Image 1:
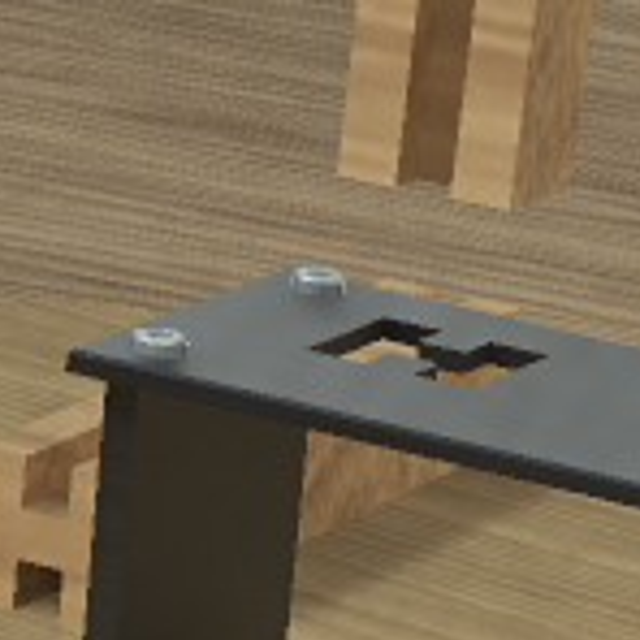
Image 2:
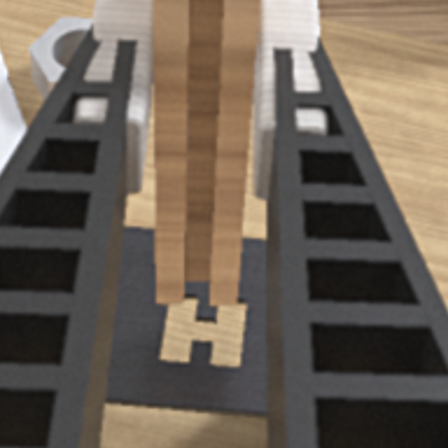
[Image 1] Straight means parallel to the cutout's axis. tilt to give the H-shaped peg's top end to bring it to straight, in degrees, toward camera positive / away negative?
+3°

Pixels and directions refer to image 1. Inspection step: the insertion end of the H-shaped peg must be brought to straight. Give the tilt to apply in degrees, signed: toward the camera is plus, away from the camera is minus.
-3°

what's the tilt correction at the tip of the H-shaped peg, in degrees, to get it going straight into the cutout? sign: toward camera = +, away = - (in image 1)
-3°

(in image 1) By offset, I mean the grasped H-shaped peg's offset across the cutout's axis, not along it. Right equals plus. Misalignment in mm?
1 mm

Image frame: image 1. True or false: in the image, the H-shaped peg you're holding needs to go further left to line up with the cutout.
True

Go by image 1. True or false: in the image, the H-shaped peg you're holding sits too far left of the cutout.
False

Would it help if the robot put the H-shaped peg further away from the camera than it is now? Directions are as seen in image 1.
Yes

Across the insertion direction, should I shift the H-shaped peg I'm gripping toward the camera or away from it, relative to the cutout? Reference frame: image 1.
I should shift it away from the camera.

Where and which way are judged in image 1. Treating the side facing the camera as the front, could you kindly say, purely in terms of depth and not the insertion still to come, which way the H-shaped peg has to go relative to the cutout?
Toward the back
